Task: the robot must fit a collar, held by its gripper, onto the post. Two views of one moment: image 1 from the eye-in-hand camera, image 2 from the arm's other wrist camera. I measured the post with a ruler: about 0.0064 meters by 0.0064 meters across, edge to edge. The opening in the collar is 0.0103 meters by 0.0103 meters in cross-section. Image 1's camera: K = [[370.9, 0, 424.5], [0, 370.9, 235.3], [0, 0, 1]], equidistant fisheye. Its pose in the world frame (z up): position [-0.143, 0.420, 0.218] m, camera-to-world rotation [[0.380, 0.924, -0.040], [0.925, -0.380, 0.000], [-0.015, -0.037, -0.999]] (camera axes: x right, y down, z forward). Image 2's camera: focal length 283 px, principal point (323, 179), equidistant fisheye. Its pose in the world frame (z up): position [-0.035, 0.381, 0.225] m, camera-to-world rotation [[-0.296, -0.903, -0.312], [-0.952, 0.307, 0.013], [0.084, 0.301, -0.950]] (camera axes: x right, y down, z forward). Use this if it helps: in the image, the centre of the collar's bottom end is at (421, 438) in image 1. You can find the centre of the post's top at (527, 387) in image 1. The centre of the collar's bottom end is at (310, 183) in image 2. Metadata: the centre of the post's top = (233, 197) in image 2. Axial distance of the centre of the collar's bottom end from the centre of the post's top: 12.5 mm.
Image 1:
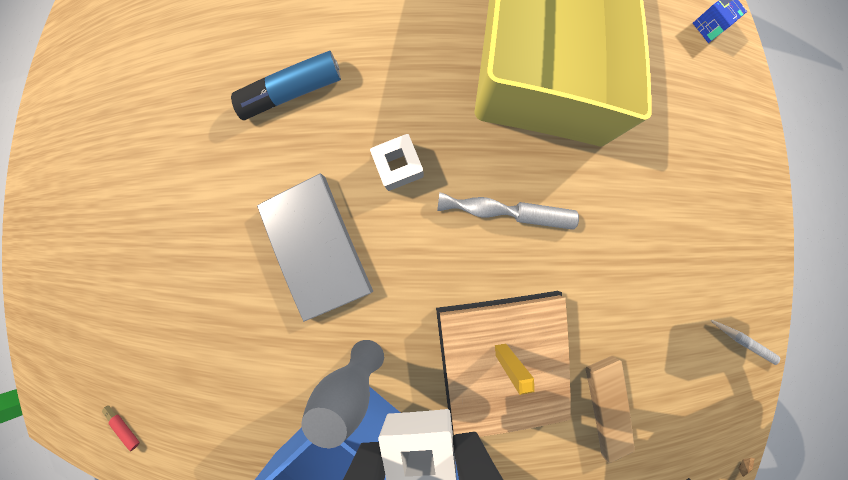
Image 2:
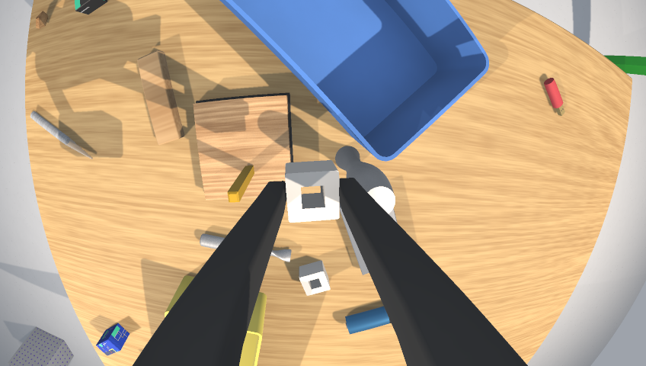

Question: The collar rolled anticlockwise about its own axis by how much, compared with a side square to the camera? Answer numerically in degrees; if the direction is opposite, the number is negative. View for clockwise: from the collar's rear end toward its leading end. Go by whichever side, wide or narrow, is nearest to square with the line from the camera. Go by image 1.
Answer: 13
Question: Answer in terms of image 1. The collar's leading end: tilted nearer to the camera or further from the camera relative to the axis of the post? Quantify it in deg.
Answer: 1° further
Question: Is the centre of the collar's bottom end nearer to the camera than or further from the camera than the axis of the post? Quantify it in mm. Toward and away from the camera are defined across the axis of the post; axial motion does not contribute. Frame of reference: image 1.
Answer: 3.0 mm further
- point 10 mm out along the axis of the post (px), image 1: (533, 396)
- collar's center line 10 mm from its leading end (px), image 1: (419, 451)
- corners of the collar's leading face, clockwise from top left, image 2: (285, 162), (332, 159), (333, 203), (288, 206)
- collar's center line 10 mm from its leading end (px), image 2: (311, 190)
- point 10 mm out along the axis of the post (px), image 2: (229, 204)
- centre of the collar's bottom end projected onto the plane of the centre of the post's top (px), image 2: (309, 176)
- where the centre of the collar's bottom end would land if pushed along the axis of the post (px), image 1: (422, 424)
